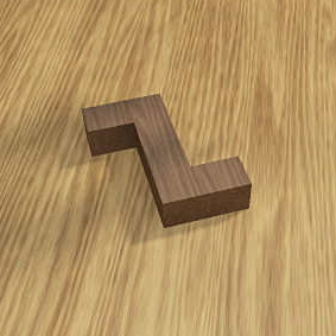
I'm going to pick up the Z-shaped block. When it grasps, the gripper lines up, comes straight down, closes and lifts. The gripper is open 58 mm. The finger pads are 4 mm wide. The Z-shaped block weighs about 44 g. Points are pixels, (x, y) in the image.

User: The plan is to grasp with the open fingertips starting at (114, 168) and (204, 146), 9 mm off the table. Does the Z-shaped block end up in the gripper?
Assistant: Yes
